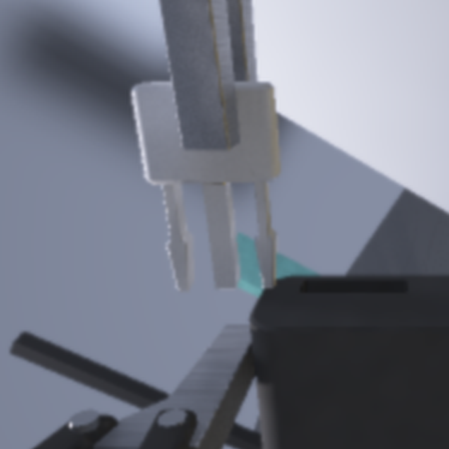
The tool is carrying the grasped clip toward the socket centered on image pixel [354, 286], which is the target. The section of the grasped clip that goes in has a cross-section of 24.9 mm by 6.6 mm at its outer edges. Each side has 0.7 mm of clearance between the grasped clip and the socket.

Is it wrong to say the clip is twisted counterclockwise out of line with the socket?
No
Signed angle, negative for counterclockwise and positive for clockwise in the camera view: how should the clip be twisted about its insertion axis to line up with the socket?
6°
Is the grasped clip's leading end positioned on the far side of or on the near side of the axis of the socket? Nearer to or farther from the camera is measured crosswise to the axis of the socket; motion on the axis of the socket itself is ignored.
Far side
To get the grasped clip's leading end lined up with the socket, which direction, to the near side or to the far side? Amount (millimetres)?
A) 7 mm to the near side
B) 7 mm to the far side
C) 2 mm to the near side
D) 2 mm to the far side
A
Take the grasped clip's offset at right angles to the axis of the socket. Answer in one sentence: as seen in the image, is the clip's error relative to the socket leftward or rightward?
Its error is leftward.
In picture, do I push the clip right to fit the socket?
Yes
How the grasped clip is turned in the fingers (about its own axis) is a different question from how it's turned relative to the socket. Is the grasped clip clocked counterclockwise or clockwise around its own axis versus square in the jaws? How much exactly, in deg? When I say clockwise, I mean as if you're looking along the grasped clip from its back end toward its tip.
Counterclockwise, 6 deg
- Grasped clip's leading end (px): [228, 284]
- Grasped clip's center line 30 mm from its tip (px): [214, 164]
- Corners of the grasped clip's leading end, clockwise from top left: [184, 280], [276, 277], [273, 288], [178, 292]
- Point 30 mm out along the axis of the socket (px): [350, 165]
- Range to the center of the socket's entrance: 14.0 cm
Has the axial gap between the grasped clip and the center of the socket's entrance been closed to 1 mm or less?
Yes
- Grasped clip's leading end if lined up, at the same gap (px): [354, 285]
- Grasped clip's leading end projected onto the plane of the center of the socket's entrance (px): [228, 285]
